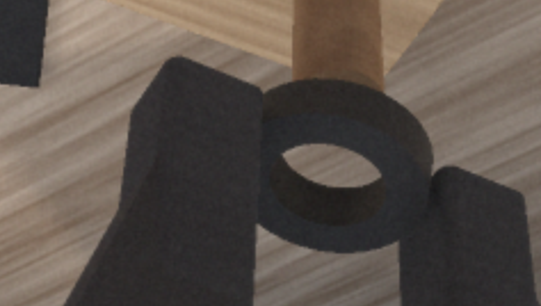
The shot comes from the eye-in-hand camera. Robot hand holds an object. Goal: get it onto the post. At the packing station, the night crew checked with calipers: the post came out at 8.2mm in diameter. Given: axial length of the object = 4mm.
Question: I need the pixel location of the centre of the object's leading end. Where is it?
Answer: (335, 147)
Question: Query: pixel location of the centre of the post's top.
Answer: (338, 102)
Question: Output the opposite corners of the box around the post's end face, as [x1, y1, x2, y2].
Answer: [292, 70, 384, 134]
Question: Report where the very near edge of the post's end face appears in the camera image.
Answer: (338, 70)
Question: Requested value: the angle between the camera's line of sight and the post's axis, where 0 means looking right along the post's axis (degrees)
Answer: 46°
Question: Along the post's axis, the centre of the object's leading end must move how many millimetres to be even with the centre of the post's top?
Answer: 5.2 mm
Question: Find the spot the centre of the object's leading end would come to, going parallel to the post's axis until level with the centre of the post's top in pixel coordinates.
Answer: (334, 103)
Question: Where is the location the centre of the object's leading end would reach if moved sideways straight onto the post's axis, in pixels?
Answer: (340, 146)
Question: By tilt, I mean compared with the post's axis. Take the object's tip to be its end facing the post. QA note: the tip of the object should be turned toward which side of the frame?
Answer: Left
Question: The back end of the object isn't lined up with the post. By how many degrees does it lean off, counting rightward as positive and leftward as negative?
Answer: -10°
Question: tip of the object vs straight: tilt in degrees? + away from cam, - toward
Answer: +2°
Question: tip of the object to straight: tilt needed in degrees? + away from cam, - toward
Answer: -2°
